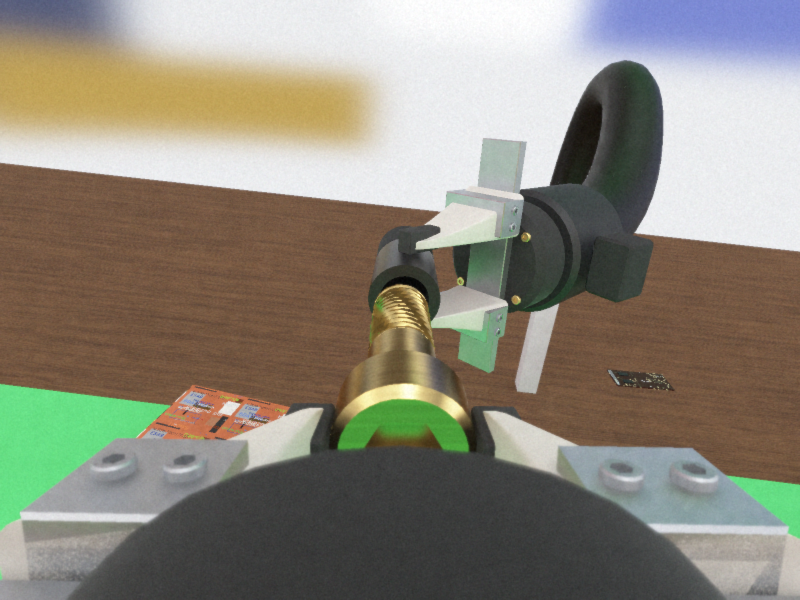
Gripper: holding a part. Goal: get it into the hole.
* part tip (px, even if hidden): (400, 309)
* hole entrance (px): (404, 299)
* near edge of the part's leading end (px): (401, 285)
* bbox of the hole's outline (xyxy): [379, 276, 428, 322]
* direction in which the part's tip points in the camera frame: [0.00, -0.36, 0.93]
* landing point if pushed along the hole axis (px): (401, 284)
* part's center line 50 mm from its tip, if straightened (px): (398, 381)
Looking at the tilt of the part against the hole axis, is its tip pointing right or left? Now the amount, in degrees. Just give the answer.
left, 1 degree
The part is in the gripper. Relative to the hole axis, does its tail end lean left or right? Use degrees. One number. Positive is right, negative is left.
1
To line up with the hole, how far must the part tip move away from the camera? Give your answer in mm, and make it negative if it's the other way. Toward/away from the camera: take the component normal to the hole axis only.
6.8
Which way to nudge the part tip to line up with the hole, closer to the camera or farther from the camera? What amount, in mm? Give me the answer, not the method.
farther, 6.8 mm
